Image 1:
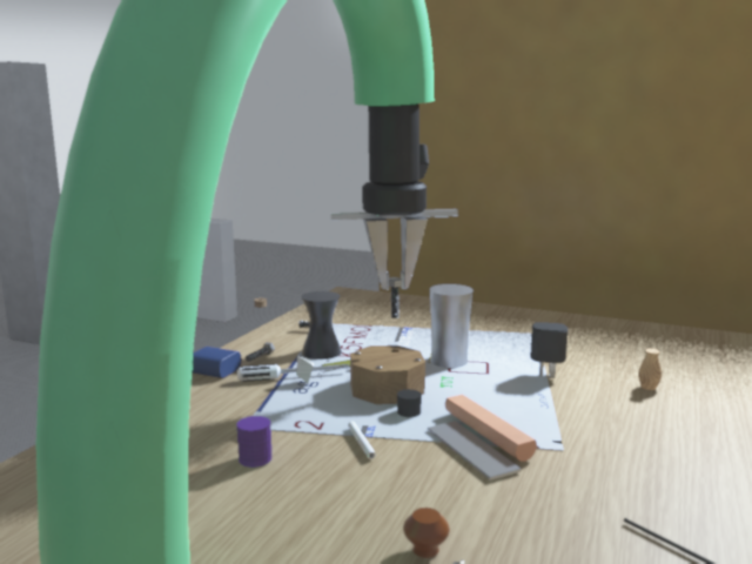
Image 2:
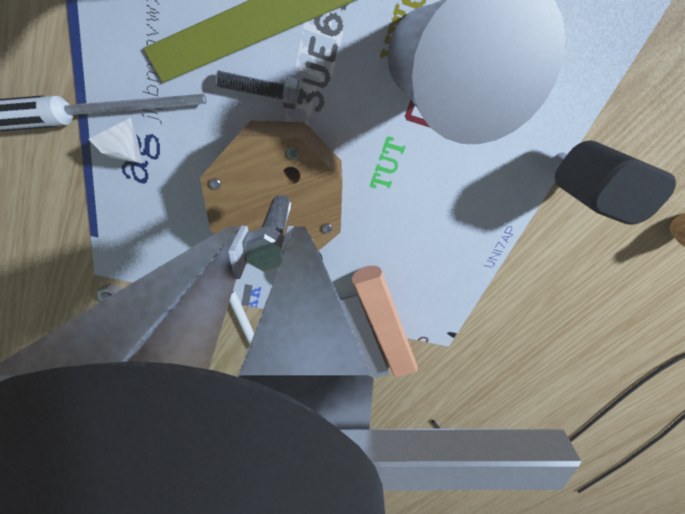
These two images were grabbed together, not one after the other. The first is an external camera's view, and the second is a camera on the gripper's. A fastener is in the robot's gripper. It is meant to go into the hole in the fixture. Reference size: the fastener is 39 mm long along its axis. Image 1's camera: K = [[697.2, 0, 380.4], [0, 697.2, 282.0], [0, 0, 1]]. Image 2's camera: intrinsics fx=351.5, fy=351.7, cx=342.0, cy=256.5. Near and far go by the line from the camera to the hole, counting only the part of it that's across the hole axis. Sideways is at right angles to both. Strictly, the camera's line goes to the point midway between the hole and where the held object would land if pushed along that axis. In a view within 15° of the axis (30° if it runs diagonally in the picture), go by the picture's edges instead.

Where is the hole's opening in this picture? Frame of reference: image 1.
(395, 351)

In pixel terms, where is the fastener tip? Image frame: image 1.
(394, 317)

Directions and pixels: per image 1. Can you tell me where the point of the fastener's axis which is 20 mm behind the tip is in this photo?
(394, 298)

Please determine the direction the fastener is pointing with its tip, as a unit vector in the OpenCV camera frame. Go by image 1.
[0.01, 0.97, 0.25]

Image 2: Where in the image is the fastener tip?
(281, 203)

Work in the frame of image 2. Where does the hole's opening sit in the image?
(291, 175)

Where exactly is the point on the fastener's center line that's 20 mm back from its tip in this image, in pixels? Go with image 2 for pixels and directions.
(273, 226)

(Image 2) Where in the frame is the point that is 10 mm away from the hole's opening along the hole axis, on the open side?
(289, 183)

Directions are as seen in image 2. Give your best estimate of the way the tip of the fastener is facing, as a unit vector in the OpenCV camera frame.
[-0.01, -0.54, 0.84]

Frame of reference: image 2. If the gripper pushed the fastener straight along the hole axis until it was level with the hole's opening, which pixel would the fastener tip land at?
(290, 174)

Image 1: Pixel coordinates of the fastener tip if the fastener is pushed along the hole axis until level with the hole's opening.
(394, 350)

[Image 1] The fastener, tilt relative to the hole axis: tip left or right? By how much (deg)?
0.8° right

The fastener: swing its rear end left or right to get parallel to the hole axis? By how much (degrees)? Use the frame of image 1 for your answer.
0.8° right

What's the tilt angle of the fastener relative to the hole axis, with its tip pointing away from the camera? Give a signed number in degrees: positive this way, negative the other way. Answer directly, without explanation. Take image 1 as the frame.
0.0

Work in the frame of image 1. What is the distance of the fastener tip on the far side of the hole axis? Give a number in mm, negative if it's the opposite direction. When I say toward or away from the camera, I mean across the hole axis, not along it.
1

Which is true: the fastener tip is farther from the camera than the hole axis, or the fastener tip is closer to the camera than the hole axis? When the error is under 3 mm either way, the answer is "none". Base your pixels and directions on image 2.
none
